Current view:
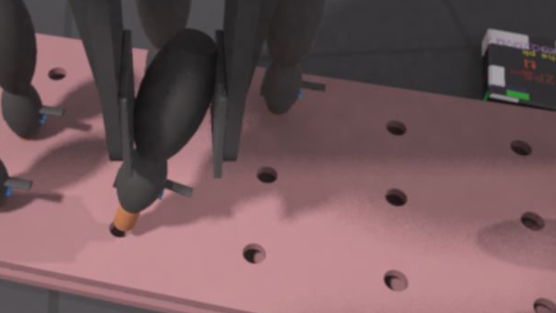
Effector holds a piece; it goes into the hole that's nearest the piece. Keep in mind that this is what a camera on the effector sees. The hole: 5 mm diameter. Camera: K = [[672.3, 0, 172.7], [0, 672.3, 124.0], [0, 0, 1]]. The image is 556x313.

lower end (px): (124, 222)
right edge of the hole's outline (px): (132, 226)
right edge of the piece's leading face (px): (135, 223)
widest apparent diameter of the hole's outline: 23 px
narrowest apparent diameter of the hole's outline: 19 px
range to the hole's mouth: 15.0 cm
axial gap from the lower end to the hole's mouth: 4.3 mm
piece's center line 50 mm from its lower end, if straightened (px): (107, 47)

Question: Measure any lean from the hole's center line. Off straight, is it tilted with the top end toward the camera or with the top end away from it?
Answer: Top away

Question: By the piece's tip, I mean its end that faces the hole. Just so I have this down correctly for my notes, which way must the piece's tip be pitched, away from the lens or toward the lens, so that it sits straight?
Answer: Away

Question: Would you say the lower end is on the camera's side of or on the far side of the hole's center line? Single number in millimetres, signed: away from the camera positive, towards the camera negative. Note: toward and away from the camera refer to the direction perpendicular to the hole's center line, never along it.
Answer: -1.5

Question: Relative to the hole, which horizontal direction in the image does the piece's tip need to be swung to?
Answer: Right
